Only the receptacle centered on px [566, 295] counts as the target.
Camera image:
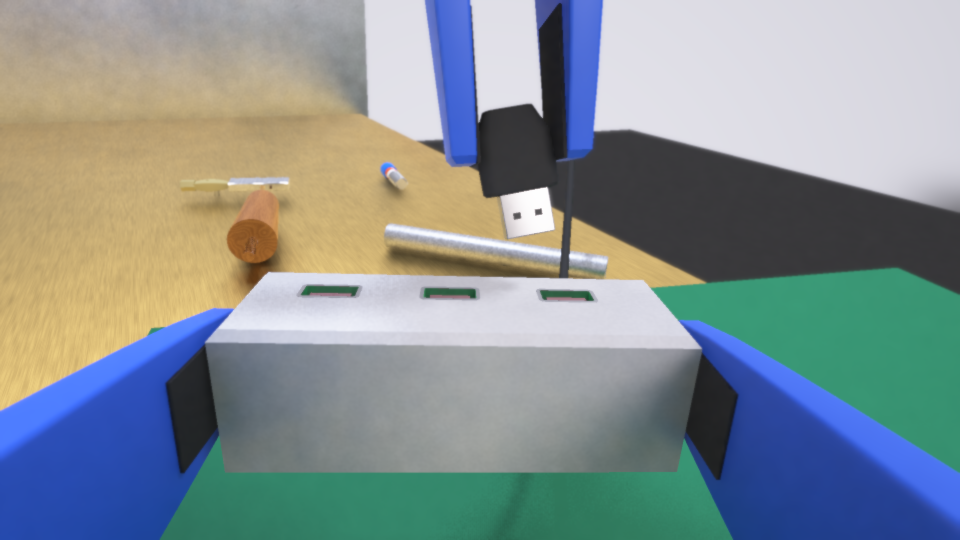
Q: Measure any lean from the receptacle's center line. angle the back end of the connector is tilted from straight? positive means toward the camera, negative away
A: -14°

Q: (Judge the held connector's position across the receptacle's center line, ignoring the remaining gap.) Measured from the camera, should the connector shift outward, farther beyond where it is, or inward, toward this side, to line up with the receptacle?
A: Inward

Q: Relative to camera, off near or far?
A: Far

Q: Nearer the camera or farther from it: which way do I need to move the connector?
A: Nearer the camera.

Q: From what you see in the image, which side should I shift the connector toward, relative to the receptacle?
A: The right

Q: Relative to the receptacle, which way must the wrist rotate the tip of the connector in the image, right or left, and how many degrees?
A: Left, 15 degrees

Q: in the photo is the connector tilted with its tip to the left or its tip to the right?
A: right
